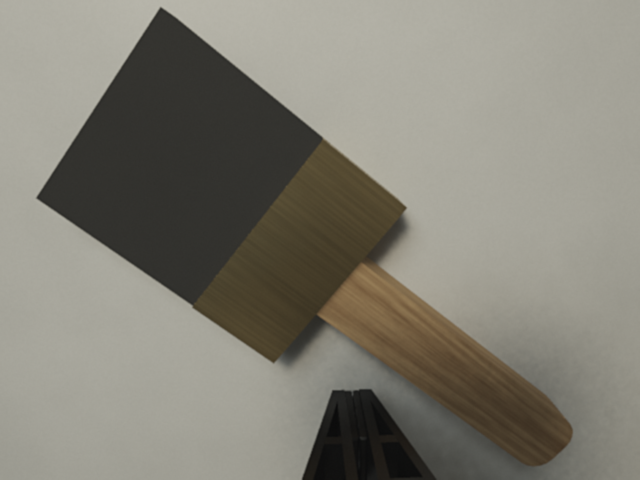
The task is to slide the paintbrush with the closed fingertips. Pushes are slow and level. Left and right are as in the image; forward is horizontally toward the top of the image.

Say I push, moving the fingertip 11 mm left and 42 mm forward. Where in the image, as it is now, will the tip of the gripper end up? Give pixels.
[311, 272]

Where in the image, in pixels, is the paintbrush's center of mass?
[308, 259]

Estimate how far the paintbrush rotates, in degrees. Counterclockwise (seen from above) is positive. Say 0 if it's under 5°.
0
